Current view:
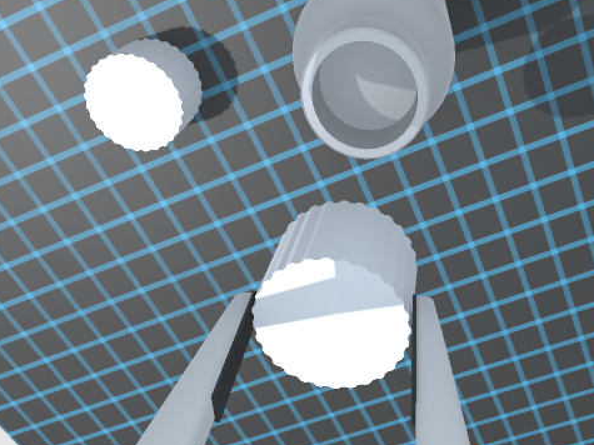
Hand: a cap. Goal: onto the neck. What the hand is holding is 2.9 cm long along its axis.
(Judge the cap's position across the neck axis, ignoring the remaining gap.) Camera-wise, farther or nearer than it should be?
Farther
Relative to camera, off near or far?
Far
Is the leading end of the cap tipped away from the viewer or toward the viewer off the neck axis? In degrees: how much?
3° toward
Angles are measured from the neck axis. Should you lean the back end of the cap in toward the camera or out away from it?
toward
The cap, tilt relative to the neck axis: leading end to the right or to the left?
Right
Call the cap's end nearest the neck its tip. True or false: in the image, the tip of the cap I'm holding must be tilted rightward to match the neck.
False
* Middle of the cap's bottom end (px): (347, 264)
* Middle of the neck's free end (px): (364, 97)
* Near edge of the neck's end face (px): (377, 32)
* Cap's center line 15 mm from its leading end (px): (339, 295)
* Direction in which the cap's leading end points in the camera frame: [0.06, -0.58, 0.82]
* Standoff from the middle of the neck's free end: 2.6 mm
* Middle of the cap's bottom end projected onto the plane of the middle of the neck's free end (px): (348, 260)
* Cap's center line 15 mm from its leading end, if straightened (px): (342, 293)
